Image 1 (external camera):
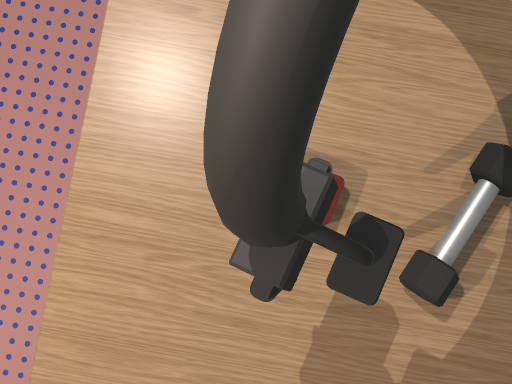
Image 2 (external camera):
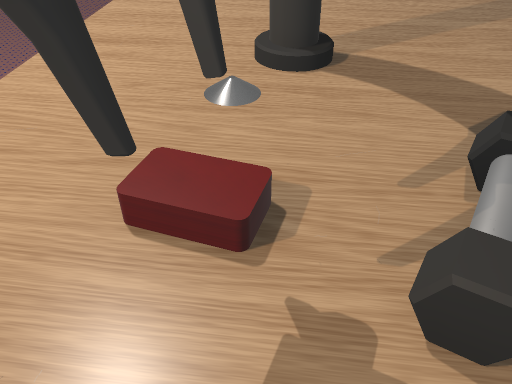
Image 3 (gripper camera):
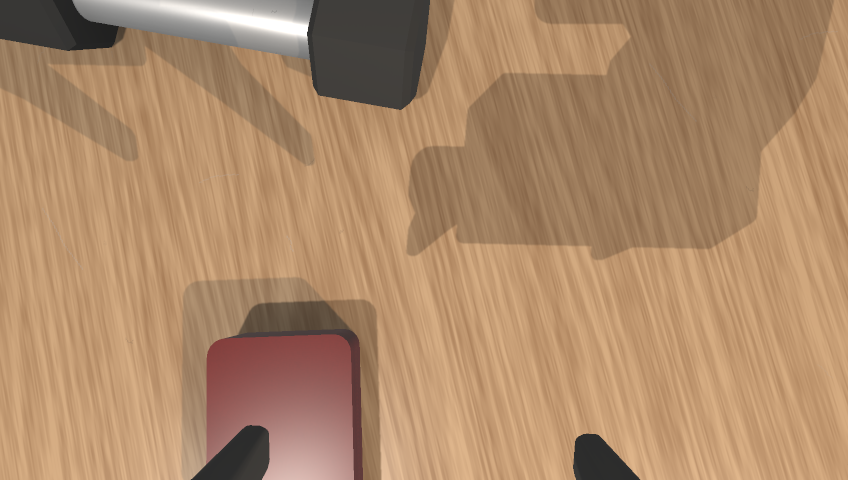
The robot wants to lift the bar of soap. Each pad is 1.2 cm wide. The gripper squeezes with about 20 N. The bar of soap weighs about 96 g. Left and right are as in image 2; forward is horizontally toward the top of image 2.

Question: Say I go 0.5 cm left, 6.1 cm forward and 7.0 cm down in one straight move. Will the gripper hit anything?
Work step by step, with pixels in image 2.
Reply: Path of the gripper's tip: (176, 109) to (193, 166)
Height above the table: 10.5 cm to 3.5 cm
Nothing is in the way.
Answer: No
